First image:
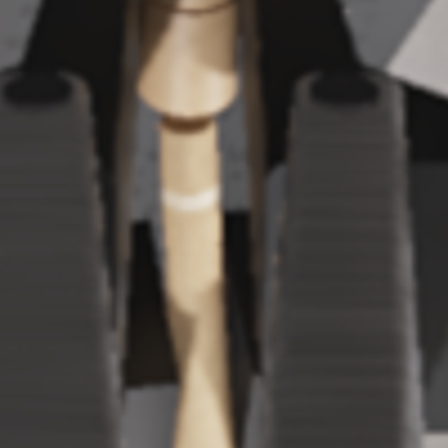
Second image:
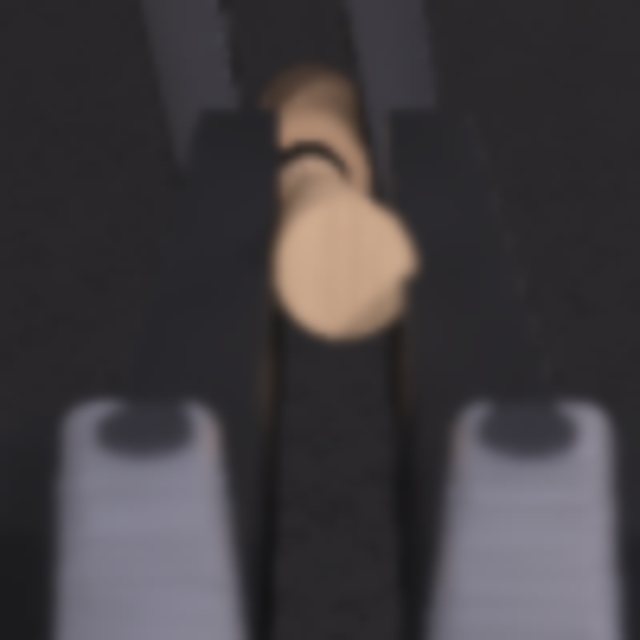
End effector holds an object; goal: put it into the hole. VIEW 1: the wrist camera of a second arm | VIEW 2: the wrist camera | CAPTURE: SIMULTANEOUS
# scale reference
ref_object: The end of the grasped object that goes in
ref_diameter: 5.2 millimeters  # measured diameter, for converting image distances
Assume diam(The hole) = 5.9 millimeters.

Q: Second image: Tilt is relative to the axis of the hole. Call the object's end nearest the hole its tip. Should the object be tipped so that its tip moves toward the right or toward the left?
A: Its tip should move toward the right.

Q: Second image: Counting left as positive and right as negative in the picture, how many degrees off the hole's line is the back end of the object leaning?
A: -3°

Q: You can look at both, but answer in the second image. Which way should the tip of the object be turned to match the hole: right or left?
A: Right

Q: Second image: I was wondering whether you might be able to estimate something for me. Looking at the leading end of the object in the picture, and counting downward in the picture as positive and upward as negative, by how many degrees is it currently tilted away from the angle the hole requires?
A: +7°
